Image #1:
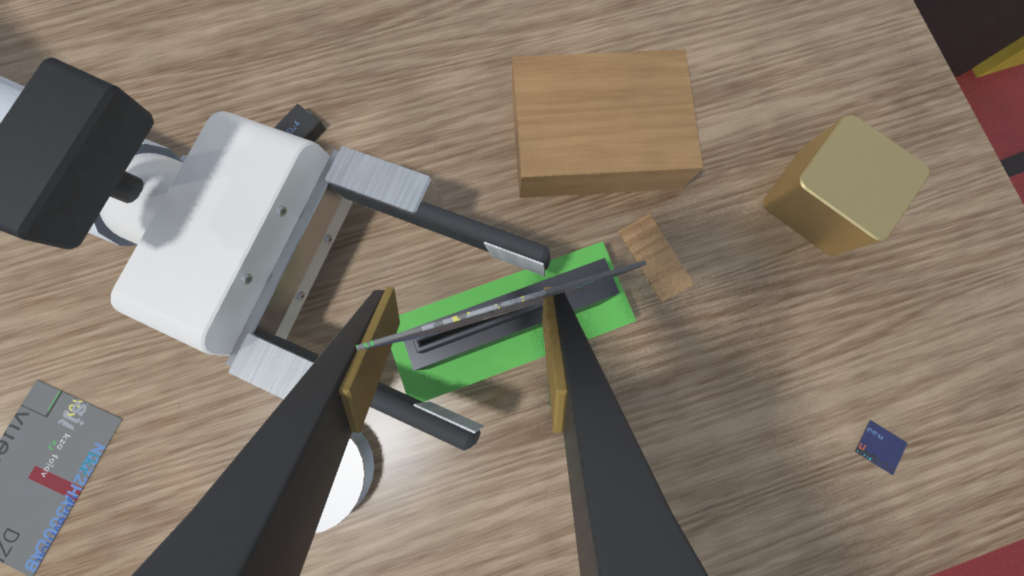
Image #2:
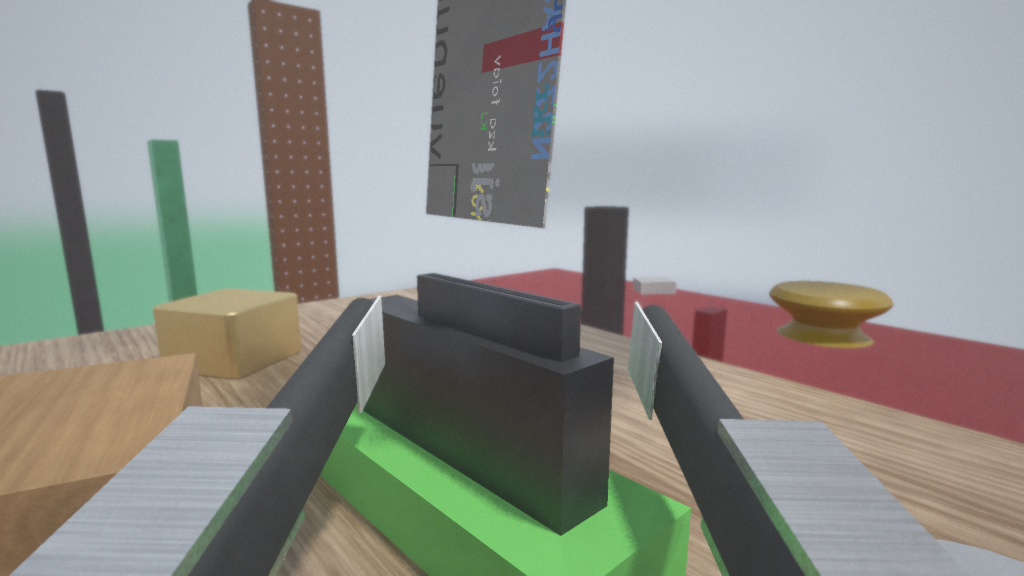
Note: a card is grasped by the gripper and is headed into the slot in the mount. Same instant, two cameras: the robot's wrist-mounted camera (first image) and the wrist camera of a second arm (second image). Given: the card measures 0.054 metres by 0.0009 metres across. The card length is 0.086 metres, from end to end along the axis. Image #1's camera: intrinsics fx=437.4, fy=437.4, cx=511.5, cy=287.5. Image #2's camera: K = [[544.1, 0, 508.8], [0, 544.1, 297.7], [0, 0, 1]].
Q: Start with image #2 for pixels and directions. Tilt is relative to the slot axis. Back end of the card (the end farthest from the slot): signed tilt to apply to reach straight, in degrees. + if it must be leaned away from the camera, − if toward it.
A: -3°

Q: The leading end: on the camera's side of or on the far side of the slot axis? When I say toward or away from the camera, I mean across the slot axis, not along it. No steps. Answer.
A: far side

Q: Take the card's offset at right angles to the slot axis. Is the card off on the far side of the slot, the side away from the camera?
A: Yes

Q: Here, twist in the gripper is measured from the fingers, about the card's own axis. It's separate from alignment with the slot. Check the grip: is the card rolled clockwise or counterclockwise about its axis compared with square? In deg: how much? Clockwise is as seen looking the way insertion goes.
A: 17 degrees counterclockwise

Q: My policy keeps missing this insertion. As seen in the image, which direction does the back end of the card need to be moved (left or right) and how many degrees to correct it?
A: Left, 5 degrees

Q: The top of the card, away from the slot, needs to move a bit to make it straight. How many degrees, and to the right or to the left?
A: 5° to the left

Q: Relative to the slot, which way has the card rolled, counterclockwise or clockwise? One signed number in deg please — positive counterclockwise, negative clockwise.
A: -4
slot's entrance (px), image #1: [483, 319]
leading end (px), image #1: [499, 314]
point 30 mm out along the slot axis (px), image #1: [479, 311]
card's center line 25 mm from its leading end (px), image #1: [500, 312]
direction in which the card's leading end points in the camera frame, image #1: [-0.04, 0.08, 1.00]
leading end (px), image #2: [477, 220]
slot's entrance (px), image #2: [488, 287]
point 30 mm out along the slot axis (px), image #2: [487, 173]
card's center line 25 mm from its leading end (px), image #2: [484, 125]
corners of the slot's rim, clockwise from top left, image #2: [427, 274], [432, 274], [566, 303], [560, 304]
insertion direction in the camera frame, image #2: [0.00, 0.98, 0.21]
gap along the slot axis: 17 mm
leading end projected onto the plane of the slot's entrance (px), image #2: [478, 283]
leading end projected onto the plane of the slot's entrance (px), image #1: [499, 318]
